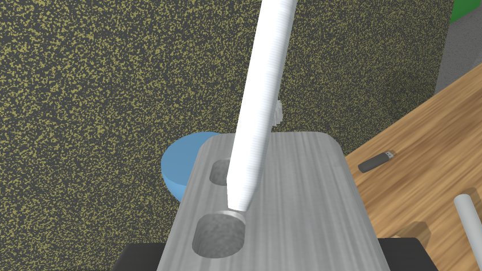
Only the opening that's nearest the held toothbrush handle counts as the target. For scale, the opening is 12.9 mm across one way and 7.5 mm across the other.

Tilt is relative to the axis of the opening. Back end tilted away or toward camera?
away
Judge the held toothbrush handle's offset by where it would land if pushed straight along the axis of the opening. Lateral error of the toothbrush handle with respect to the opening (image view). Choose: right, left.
Right
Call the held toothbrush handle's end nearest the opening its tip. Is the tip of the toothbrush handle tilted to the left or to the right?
The tip is tilted to the left.
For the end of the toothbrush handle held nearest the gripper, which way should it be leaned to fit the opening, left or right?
left
